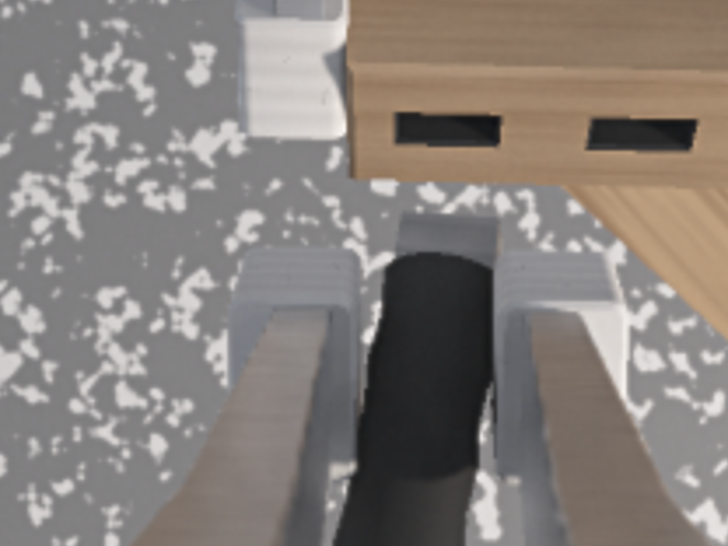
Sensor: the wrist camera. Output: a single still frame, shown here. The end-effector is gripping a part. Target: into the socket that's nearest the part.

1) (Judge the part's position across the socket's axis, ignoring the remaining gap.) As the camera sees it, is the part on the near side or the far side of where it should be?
the near side

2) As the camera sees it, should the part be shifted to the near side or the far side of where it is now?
the far side

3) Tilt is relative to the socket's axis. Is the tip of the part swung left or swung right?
It's swung right.

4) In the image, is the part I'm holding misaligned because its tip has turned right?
Yes

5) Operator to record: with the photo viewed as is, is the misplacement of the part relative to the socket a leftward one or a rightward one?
Rightward

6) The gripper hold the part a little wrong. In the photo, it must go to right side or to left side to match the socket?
Left side

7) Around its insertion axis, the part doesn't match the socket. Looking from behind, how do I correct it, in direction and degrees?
Clockwise by 7°

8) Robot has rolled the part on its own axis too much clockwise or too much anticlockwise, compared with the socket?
anticlockwise

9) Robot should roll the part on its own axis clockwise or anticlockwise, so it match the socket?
clockwise

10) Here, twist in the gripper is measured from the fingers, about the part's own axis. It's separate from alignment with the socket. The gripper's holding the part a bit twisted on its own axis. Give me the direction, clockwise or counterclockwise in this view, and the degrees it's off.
Counterclockwise, 6°

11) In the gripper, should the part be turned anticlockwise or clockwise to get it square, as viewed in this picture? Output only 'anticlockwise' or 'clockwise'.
clockwise

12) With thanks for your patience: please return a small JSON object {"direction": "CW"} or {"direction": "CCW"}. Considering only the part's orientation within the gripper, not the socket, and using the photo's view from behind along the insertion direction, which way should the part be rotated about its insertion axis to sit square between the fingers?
{"direction": "CW"}
